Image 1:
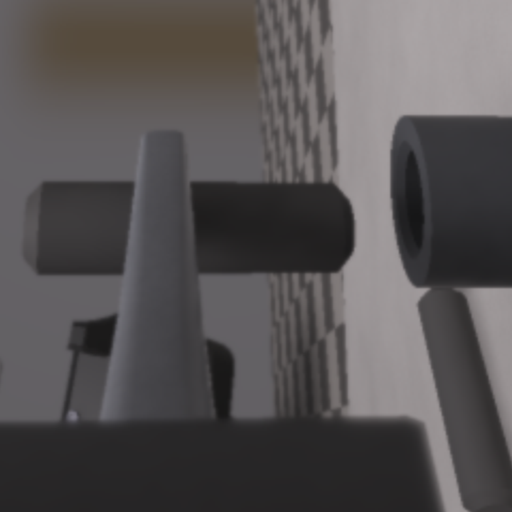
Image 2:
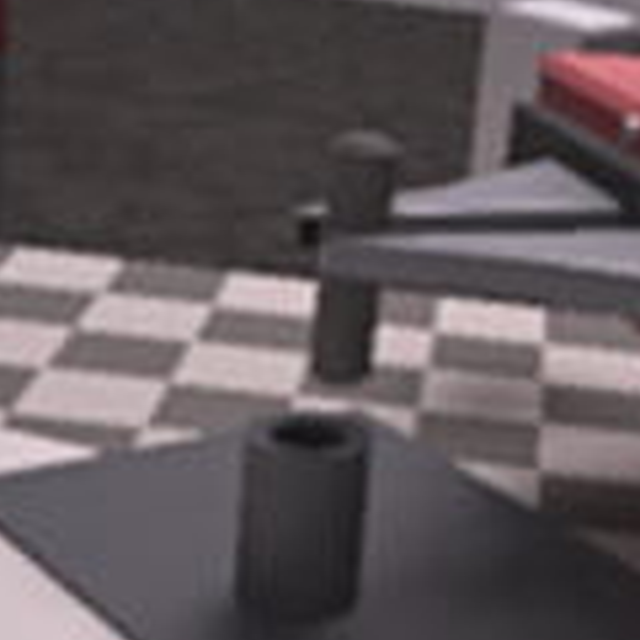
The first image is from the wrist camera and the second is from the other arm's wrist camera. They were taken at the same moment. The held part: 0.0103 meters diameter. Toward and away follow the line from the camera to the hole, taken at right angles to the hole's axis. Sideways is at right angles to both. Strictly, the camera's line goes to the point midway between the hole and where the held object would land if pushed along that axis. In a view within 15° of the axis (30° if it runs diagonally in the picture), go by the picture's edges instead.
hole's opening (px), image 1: [408, 198]
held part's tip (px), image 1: [347, 226]
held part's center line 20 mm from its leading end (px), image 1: [185, 227]
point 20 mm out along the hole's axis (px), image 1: [251, 198]
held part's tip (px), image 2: [338, 381]
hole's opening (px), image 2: [309, 432]
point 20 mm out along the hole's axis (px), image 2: [319, 313]
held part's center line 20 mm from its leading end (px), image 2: [353, 258]
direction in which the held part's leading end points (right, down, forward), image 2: [-0.15, 0.96, 0.25]
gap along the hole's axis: 8.5 mm
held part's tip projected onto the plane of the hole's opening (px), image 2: [334, 430]
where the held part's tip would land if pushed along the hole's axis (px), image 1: [416, 226]

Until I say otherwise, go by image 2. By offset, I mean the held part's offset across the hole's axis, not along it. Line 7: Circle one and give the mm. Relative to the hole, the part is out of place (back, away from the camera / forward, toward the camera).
Back, away from the camera, 1.6 mm

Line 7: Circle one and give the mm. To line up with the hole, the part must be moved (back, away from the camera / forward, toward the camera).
Forward, toward the camera, 1.6 mm

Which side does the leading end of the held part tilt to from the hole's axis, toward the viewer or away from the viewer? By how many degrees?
5 deg toward

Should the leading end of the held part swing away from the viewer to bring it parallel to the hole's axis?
yes

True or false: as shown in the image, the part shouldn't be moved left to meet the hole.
False

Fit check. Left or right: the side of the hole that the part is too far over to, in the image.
Right

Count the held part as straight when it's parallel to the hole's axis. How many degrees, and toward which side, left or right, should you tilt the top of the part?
2 degrees, left

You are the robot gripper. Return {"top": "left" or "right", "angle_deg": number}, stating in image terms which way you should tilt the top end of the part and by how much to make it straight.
{"top": "left", "angle_deg": 2}

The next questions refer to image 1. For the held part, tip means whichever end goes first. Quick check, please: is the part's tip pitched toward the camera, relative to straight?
No

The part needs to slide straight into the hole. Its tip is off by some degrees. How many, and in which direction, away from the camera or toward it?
5 degrees, away from the camera.
